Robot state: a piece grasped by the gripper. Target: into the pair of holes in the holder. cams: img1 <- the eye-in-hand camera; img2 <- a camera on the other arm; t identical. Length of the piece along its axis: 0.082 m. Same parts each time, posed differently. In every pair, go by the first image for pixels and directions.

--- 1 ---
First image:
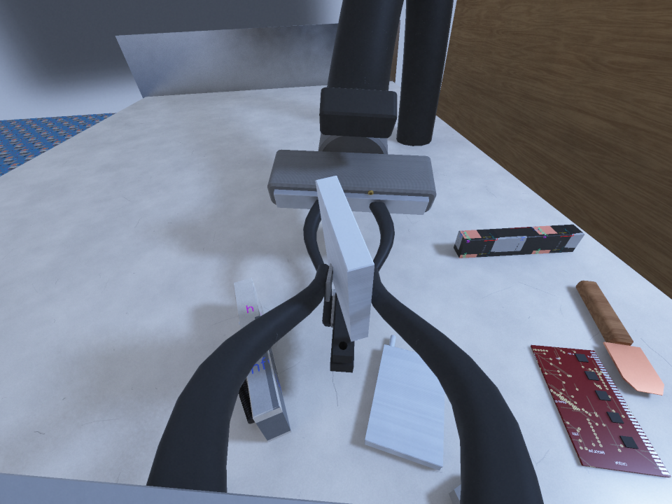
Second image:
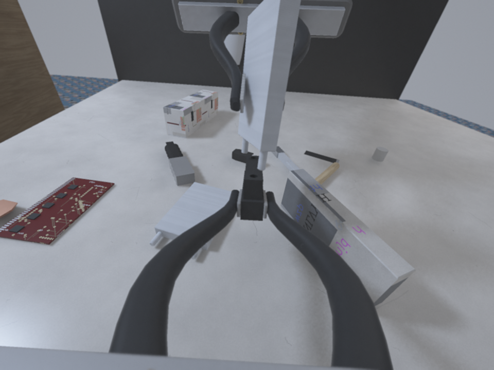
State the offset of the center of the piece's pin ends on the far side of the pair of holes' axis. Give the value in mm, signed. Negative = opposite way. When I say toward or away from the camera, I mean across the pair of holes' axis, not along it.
+3

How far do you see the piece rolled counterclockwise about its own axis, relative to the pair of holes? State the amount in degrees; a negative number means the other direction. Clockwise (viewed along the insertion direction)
+19

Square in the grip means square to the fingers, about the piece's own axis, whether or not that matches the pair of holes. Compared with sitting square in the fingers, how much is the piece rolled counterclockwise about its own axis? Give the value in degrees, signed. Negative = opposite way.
+19

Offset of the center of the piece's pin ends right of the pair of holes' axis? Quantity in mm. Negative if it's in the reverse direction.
+1
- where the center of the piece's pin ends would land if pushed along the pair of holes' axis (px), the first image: [347, 312]

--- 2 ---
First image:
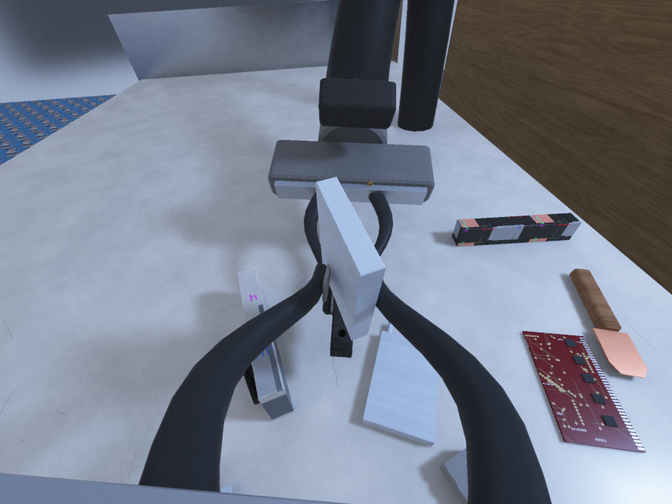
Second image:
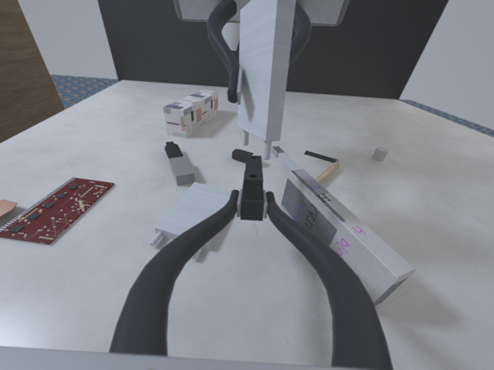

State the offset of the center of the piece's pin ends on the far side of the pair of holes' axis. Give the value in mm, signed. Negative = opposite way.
-5

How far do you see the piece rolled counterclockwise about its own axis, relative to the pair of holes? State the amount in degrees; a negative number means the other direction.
+24

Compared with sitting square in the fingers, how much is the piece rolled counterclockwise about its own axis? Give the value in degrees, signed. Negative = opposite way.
+24

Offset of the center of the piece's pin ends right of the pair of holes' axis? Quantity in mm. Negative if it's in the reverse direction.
0
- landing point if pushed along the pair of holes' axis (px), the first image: [342, 313]
